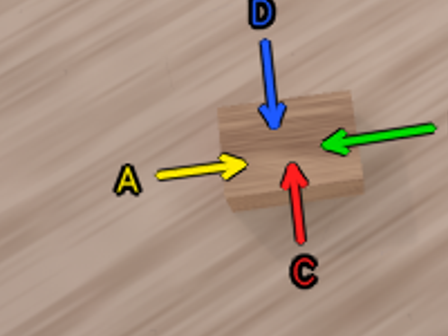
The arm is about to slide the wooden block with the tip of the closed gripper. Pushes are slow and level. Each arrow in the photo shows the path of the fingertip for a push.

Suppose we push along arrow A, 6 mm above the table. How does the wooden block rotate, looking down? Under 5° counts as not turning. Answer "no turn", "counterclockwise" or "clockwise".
no turn
